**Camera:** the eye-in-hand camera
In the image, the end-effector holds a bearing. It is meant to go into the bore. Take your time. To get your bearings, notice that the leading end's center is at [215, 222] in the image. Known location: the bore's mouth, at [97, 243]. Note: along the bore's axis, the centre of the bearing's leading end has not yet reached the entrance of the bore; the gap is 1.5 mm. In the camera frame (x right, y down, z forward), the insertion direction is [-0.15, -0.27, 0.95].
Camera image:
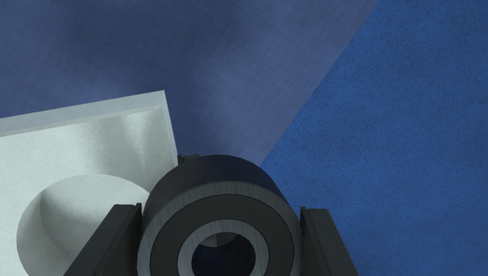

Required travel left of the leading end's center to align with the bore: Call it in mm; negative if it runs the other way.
32.5
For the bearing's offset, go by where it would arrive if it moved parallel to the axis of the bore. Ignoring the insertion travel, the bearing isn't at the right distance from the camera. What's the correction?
Move it farther from the camera.
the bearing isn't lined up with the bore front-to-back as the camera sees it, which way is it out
forward, toward the camera
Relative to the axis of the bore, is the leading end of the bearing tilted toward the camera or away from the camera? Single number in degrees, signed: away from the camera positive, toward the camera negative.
1
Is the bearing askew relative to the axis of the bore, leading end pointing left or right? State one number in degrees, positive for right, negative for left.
-1
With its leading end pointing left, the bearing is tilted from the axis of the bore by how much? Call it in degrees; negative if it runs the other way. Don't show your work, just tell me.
1
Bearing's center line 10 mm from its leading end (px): [219, 240]
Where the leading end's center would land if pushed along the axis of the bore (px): [215, 220]
